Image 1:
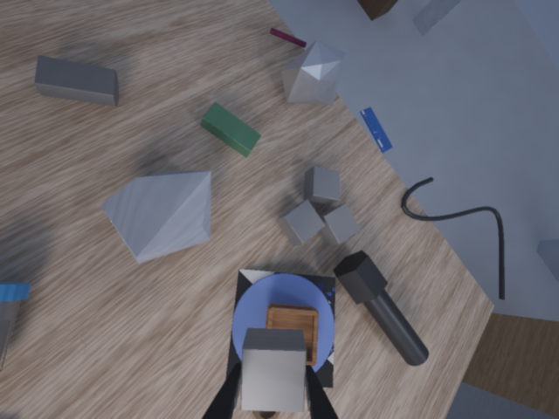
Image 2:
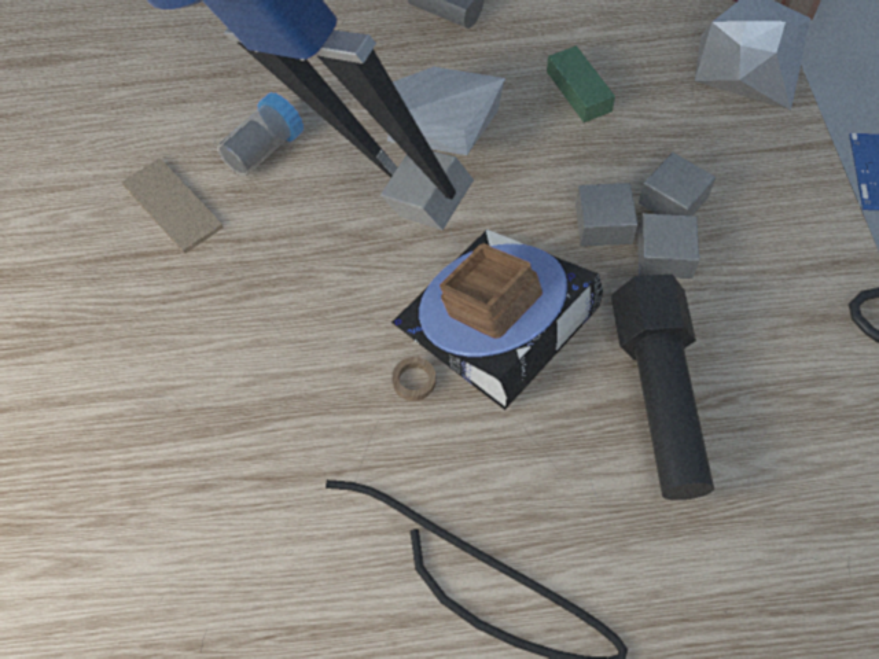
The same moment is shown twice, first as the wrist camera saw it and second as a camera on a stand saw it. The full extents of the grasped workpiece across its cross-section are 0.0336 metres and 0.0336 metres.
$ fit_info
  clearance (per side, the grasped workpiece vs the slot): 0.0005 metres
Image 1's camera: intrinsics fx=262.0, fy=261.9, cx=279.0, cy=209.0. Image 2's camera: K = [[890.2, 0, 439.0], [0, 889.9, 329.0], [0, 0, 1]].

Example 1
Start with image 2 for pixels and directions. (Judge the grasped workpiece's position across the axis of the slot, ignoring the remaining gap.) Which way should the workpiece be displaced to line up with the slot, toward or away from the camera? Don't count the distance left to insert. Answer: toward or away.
toward
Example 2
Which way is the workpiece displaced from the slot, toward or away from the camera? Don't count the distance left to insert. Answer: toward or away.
away
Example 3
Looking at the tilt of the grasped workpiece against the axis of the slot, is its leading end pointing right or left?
right
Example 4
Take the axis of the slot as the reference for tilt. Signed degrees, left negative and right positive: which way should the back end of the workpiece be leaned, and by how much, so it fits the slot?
+14°
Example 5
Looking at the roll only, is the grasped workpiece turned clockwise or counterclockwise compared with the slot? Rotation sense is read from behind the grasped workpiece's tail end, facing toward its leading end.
counterclockwise
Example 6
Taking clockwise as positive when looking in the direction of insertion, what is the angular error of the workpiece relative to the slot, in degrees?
-3°
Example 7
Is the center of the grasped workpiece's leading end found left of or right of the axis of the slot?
left
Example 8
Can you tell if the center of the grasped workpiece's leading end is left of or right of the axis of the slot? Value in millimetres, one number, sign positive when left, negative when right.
9
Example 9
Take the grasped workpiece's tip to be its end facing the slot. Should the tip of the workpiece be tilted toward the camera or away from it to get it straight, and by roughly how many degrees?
Toward the camera, 9°
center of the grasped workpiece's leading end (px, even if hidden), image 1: (274, 355)
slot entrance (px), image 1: (292, 336)
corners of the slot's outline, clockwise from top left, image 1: (272, 311), (314, 315), (312, 361), (269, 358)
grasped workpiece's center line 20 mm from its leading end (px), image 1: (273, 377)
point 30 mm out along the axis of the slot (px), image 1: (295, 345)
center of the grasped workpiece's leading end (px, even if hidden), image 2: (437, 199)
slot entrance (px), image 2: (484, 275)
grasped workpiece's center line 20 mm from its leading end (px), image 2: (419, 178)
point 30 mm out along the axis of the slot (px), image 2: (470, 237)
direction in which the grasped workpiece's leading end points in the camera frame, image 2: [0.48, 0.44, 0.75]
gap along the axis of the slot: 54 mm
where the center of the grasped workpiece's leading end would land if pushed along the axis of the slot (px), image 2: (464, 268)
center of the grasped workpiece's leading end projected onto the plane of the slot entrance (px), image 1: (273, 336)
